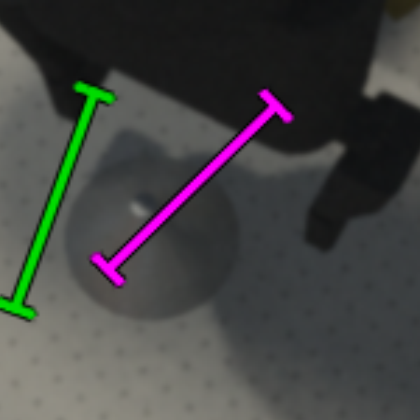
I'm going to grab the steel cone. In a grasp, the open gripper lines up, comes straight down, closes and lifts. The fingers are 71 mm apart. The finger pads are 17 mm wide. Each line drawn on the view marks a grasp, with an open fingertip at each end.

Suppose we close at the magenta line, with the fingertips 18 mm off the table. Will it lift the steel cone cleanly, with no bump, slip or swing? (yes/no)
no
